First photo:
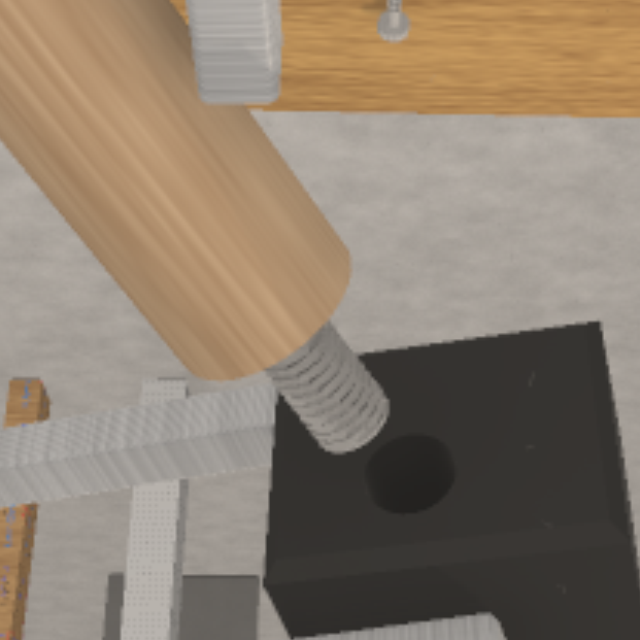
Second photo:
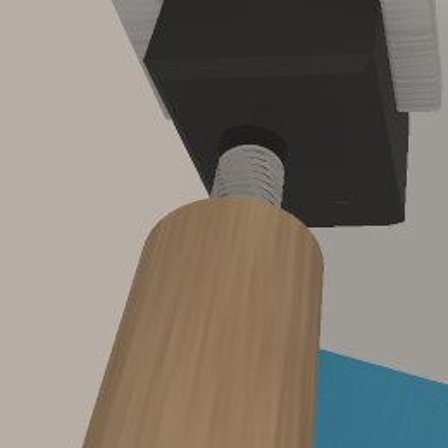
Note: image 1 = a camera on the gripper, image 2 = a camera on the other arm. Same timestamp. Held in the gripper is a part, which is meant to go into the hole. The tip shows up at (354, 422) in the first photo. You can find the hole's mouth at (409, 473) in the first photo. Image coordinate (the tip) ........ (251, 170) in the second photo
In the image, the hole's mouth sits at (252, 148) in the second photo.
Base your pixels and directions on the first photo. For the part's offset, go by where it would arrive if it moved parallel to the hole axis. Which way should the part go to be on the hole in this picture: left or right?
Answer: right
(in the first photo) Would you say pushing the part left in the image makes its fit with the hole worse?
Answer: Yes
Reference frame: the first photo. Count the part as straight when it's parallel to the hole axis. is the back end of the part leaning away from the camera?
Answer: yes
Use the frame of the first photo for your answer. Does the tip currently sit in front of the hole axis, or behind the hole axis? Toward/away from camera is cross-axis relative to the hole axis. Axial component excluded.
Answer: Behind
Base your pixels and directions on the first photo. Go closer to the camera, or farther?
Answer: Closer.
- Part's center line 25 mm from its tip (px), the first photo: (246, 280)
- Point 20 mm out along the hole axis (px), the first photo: (374, 371)
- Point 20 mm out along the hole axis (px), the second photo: (230, 255)
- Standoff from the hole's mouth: 8 mm
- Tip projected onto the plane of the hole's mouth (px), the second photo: (260, 127)
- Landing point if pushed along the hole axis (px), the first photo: (369, 462)
